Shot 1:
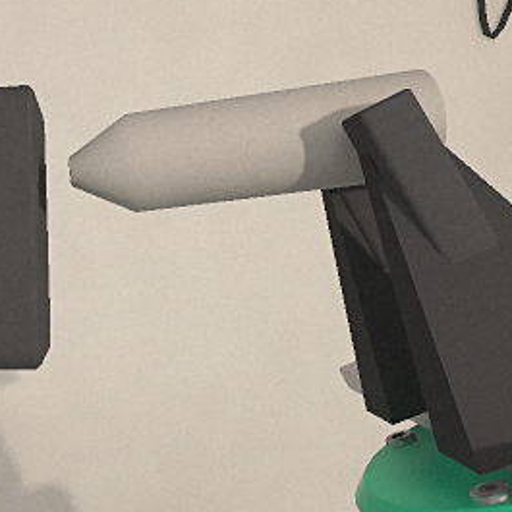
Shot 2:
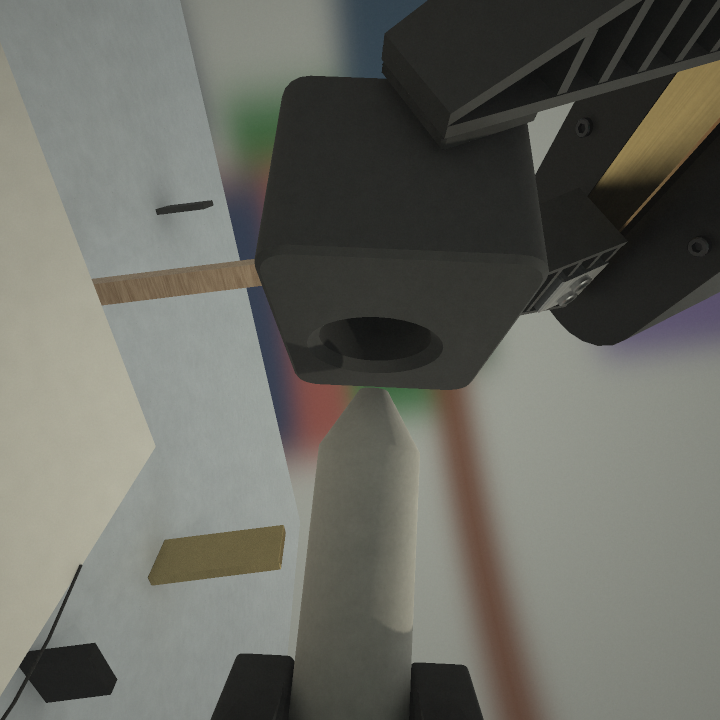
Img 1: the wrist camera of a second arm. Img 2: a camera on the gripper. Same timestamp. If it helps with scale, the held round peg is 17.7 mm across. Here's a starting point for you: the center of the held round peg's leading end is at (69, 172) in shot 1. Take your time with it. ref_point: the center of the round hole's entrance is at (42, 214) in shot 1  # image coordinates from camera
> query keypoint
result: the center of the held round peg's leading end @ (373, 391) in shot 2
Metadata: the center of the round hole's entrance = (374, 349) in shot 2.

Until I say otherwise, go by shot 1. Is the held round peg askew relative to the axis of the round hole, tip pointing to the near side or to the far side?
Near side
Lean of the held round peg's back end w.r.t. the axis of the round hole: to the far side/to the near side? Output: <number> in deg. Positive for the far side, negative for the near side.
3
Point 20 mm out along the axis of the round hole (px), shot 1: (157, 208)
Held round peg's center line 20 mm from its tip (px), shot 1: (185, 155)
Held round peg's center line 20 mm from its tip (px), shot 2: (364, 506)
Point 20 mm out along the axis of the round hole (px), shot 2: (370, 468)
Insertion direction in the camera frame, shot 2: [0.05, -0.92, 0.38]
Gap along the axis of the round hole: 5.1 mm
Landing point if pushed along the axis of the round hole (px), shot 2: (374, 365)
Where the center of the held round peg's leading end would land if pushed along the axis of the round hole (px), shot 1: (41, 173)
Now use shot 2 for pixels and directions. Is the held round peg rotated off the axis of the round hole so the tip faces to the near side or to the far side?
Near side
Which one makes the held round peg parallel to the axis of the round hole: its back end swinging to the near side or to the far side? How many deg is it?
5° to the near side
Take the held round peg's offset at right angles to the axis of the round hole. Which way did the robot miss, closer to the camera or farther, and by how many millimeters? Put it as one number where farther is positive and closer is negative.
+7.4 mm
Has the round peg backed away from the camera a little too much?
Yes
